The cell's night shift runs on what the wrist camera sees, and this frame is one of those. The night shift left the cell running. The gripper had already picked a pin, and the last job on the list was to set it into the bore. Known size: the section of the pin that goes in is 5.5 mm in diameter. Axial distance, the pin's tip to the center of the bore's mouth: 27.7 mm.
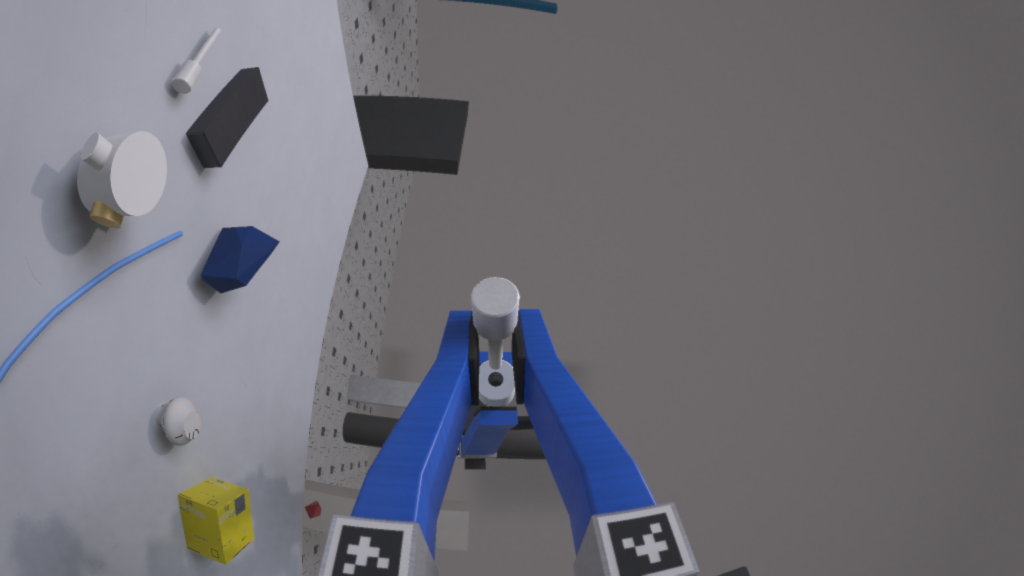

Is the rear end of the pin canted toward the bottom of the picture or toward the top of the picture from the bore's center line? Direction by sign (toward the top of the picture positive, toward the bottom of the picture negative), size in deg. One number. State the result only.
9

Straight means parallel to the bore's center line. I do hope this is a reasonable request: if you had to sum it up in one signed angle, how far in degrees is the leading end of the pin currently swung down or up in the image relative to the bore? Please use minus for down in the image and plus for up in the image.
-9°

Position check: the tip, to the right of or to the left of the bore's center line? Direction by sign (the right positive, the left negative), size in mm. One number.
0.0

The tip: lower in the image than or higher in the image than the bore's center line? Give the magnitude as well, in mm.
higher, 0.6 mm

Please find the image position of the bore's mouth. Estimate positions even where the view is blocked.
(495, 379)

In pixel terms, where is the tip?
(495, 363)

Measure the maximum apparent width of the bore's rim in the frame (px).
16 px

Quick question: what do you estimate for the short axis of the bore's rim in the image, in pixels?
15 px

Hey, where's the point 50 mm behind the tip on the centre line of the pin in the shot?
(495, 296)

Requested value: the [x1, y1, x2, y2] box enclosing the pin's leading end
[489, 357, 502, 369]

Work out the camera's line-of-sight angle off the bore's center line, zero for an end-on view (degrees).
12°

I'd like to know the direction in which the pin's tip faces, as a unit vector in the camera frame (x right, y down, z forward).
[-0.03, 0.58, 0.81]

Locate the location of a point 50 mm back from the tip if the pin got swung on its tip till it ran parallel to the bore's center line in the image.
(494, 320)

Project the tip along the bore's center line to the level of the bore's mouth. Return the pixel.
(495, 377)

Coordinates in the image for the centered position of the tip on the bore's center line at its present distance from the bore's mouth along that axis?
(495, 365)
